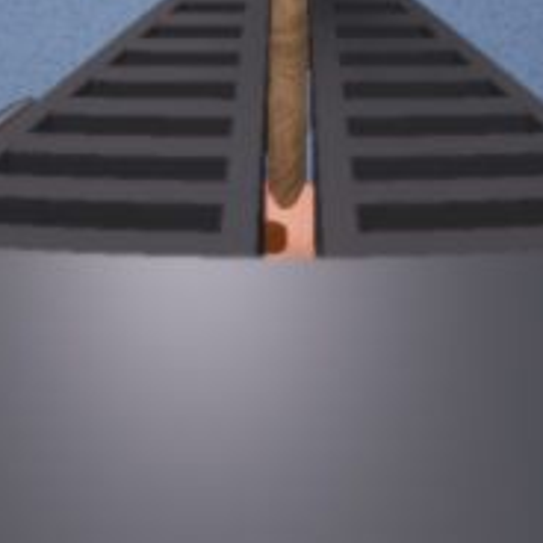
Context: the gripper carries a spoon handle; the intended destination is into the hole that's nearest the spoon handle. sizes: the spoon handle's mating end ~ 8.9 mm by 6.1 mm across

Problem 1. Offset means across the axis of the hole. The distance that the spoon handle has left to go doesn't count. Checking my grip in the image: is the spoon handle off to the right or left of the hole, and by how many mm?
Right, 4 mm
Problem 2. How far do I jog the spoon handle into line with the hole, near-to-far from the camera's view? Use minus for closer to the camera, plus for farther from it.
-1 mm
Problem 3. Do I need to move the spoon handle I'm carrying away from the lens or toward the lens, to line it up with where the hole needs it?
I need to move it toward the lens.
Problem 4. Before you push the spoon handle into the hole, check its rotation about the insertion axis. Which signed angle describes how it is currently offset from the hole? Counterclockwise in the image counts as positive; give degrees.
-30°
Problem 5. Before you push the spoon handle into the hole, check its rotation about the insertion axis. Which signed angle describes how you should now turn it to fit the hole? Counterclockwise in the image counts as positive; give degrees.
+30°
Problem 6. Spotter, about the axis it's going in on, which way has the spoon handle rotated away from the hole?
Clockwise
